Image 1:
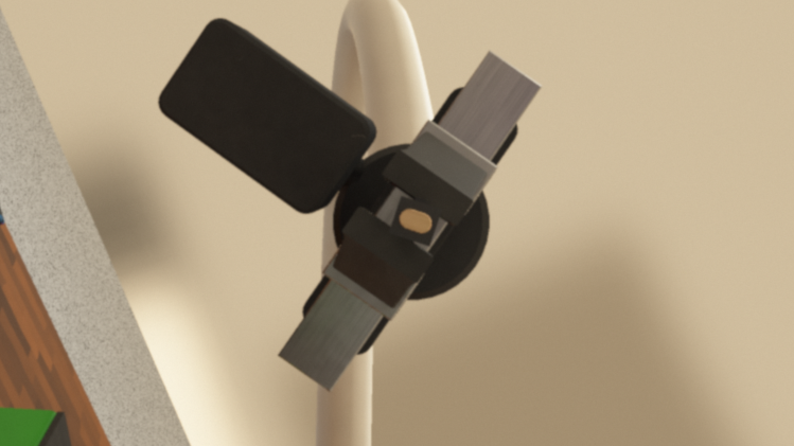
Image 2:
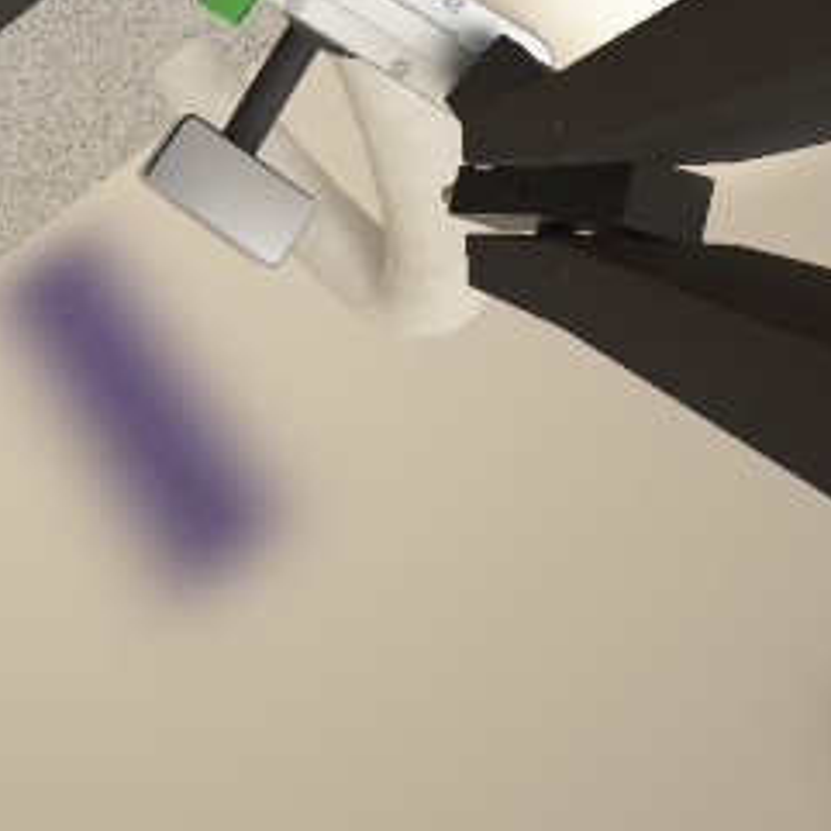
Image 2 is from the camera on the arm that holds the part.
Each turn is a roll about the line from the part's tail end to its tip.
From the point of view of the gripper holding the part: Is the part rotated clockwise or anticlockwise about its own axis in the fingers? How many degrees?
Clockwise, 16°
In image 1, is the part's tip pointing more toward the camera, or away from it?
Toward
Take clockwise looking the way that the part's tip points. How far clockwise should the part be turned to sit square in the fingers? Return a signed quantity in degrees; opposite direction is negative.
-16
